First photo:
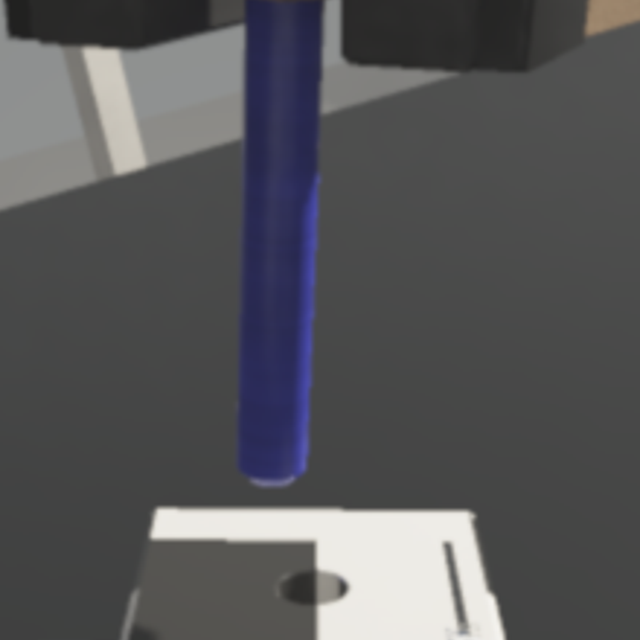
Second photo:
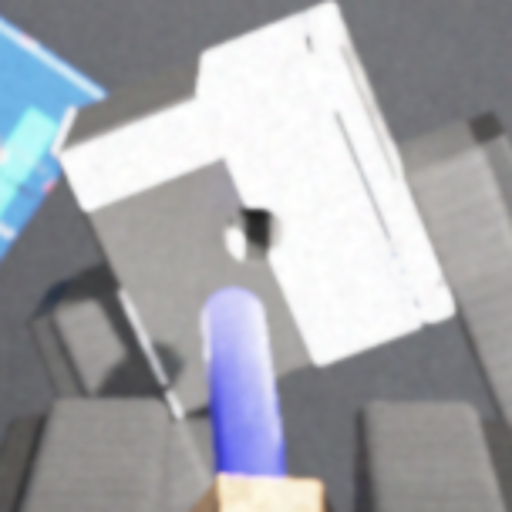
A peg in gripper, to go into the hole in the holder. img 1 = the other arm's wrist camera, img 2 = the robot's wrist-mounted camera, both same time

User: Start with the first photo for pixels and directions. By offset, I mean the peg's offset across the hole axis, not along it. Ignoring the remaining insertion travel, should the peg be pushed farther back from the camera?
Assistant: Yes.
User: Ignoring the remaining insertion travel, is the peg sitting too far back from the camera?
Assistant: No.
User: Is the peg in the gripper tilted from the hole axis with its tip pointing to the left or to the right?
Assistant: left
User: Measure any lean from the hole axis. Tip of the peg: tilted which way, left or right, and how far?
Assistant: 2° to the left
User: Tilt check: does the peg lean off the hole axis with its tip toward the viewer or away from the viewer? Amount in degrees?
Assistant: away, 6°
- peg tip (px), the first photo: (270, 474)
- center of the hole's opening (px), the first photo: (312, 587)
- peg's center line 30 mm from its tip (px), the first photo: (282, 84)
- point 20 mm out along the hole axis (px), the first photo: (315, 353)
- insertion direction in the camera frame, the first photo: [0.00, 0.92, 0.38]
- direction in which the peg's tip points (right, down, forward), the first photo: [-0.03, 0.88, 0.48]
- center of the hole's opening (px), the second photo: (256, 234)
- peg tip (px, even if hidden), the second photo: (232, 312)
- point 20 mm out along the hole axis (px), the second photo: (254, 312)
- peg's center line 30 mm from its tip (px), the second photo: (252, 496)
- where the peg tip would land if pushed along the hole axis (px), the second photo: (234, 269)
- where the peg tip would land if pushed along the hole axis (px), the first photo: (271, 602)
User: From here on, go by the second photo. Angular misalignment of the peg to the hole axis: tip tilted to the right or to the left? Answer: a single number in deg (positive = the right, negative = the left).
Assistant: -4
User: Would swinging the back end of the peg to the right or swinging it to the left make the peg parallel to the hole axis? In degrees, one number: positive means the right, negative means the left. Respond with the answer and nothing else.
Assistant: -4
